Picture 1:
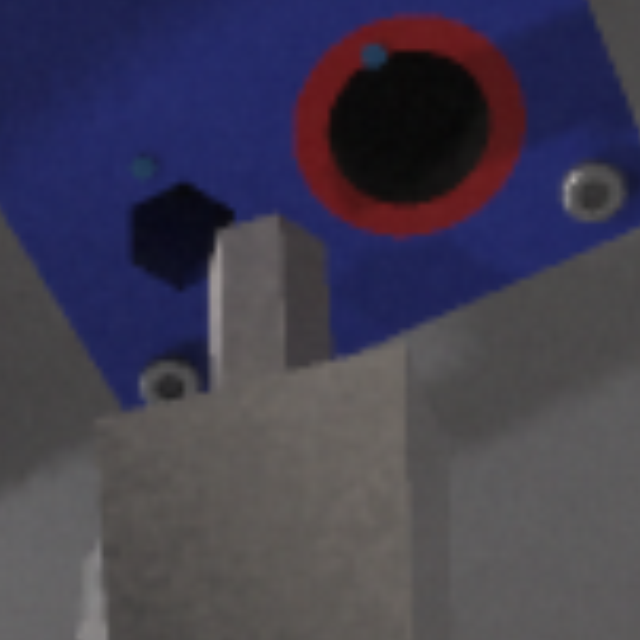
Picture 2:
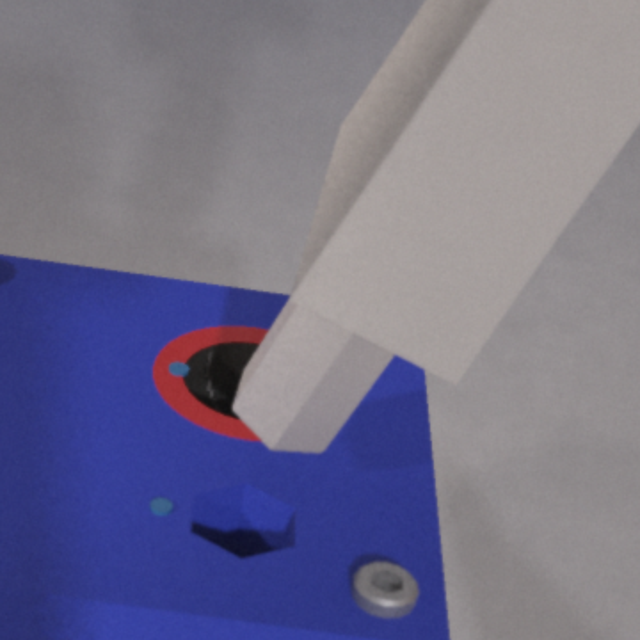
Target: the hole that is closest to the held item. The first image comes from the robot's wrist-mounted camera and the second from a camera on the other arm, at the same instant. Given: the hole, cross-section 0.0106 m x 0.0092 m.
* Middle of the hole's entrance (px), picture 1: [182, 236]
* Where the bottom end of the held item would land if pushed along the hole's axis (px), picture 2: [268, 474]
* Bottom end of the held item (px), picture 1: [266, 255]
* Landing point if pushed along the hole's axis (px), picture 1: [264, 221]
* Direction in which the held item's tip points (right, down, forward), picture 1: [-0.01, -0.81, 0.59]
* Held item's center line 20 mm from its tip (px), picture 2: [392, 250]

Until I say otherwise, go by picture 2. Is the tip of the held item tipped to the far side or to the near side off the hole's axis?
Far side

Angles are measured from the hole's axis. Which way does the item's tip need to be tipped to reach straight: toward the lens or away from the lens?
Toward the lens, by 7°.
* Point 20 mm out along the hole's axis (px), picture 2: [281, 327]
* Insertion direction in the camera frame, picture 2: [-0.11, 0.74, 0.67]

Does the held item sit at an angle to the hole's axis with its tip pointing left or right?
Left
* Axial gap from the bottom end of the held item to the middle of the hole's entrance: 6.8 mm

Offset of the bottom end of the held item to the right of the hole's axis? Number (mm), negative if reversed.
1.4

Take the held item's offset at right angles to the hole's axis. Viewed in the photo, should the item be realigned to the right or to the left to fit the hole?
Left
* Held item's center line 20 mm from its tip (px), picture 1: [273, 434]

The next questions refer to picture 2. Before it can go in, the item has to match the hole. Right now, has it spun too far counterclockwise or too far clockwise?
clockwise
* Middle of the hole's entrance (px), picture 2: [243, 520]

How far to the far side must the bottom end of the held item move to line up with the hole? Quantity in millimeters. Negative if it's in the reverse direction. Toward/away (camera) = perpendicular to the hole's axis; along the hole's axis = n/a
-7.3
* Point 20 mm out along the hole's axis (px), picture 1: [180, 343]
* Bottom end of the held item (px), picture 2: [281, 414]
